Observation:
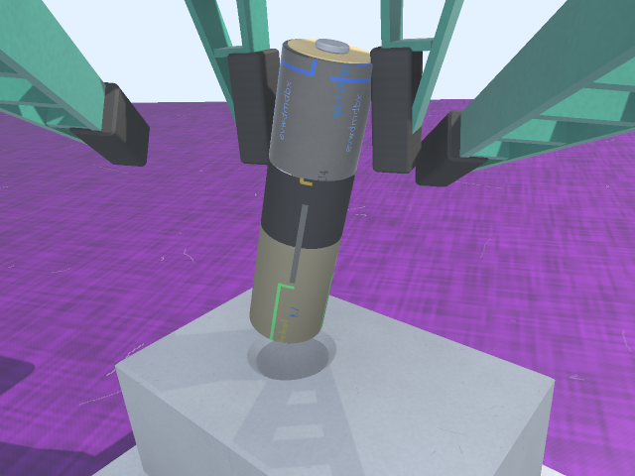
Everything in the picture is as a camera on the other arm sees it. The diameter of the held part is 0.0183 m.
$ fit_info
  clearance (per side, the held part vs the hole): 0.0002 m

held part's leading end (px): [286, 318]
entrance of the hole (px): [291, 350]
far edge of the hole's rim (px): [289, 330]
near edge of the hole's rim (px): [294, 374]
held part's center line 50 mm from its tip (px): [318, 127]
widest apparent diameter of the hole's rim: 74 px
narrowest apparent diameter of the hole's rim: 44 px
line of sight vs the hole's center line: 54 degrees
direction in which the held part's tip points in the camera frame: [-0.16, 0.84, 0.51]
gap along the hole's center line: 9.0 mm
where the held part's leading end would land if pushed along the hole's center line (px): [289, 348]
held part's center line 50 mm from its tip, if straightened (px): [264, 116]
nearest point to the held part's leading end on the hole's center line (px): [288, 320]
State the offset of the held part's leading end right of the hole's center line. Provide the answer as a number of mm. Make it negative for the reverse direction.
-0.6
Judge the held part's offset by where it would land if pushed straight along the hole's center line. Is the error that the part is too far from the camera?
Yes
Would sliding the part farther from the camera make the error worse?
Yes
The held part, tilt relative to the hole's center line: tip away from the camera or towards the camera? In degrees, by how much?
away, 9 degrees
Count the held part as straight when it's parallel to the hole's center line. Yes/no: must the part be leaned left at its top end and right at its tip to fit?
yes
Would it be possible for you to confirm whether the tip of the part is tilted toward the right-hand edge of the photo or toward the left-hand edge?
It is tilted toward the left-hand edge.
